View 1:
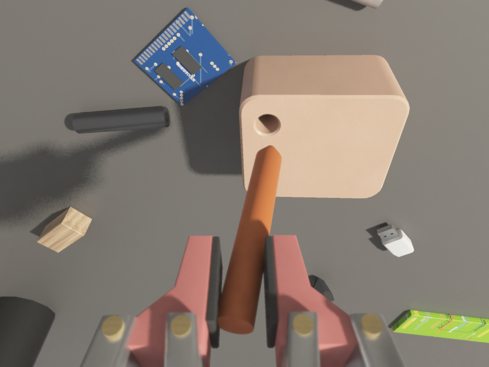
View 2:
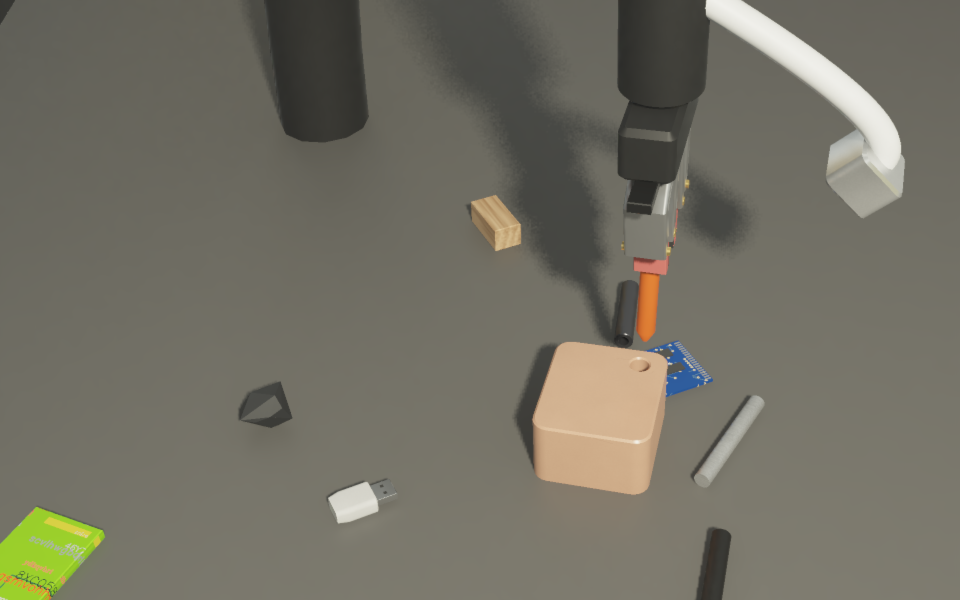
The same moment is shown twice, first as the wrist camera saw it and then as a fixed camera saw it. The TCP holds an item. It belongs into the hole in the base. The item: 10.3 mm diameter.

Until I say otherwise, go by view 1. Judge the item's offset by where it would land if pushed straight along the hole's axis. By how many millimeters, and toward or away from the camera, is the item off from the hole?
2.4 mm toward the camera.
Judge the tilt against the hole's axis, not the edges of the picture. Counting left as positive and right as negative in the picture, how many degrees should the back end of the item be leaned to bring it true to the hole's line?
-7°
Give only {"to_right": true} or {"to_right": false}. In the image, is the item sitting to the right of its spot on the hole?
{"to_right": true}
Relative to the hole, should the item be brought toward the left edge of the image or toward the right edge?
It should be brought toward the left edge.
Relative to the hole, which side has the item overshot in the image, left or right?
Right
